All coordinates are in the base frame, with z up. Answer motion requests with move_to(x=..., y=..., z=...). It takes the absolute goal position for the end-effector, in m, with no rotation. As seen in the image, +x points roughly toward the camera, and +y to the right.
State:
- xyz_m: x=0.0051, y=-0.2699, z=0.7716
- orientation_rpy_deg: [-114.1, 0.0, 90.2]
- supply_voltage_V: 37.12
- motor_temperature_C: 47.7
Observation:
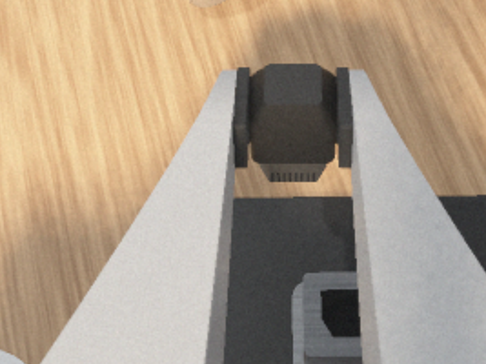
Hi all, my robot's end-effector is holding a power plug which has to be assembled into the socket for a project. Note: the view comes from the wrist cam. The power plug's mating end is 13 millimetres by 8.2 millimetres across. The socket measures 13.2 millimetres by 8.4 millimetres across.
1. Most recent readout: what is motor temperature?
47.7 C
